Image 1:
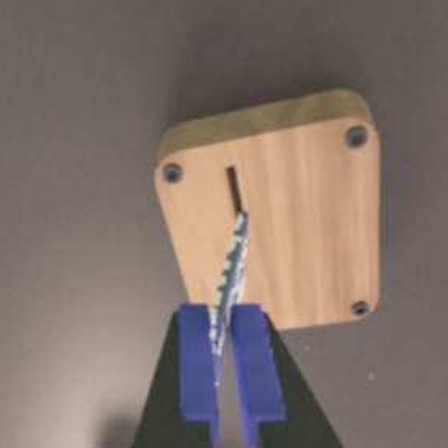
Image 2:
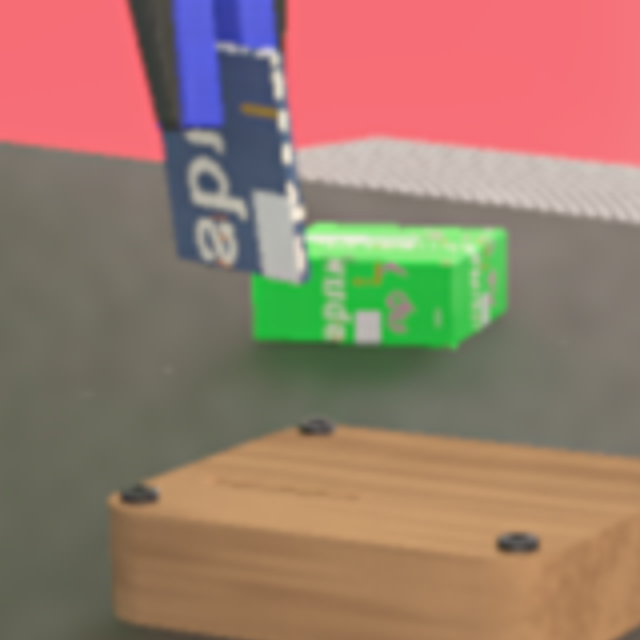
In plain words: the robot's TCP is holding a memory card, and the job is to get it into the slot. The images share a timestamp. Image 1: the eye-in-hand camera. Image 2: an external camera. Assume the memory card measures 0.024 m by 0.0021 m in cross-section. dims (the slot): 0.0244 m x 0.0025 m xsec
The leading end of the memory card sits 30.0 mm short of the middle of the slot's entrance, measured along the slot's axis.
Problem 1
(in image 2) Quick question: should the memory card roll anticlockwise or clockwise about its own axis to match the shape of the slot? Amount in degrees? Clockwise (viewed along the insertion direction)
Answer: 13° anticlockwise

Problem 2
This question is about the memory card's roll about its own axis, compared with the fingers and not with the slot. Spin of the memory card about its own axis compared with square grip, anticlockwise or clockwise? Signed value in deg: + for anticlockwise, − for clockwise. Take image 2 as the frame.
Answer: +2

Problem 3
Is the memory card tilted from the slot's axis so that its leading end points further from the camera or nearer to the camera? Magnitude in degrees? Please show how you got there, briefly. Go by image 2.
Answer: If it were straight, the memory card would be seen about 80° from end-on
It's seen about 71° from end-on
Its tail end leans 80 - 71 = 9° nearer to the camera, so its leading end points further from the camera
Answer: 9° further

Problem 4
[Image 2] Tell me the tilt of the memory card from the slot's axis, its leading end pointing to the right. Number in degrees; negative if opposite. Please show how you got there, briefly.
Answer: Leading end at (243, 269)
20 mm back along its center line: (224, 130)
If it were straight, that would be at (239, 124)
The difference has a component of 14.4 px to the left
At about 7.35 px/mm, that's 14.4 / 7.35 = 2.0 mm
Its tail end leans asin(2.0 / 20) = 6° that way, so its leading end points to the right
Answer: +6

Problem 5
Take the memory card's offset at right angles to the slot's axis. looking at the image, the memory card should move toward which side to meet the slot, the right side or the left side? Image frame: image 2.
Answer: the right side

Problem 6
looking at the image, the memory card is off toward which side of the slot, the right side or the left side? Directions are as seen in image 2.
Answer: the left side

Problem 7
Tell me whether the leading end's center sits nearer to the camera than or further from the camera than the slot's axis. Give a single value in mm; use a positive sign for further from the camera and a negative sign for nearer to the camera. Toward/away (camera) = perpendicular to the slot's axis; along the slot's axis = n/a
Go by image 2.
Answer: +5.1

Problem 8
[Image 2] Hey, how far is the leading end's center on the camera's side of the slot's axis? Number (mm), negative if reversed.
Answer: -5.1
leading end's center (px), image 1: (241, 253)
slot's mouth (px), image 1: (237, 206)
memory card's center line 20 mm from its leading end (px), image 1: (225, 313)
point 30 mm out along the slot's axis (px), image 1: (238, 276)
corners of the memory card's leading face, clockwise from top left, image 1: (240, 210), (249, 211), (243, 290), (234, 289)
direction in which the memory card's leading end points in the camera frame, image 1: [0.26, -0.75, 0.61]
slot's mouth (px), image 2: (284, 487)
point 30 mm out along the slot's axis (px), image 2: (278, 274)
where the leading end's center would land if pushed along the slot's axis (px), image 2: (250, 480)
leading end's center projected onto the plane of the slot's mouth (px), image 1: (240, 184)

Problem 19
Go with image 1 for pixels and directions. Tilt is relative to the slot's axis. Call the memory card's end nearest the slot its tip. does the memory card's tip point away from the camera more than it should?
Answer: no

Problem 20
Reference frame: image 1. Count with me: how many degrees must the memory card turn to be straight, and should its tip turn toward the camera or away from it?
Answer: 2 degrees, away from the camera.
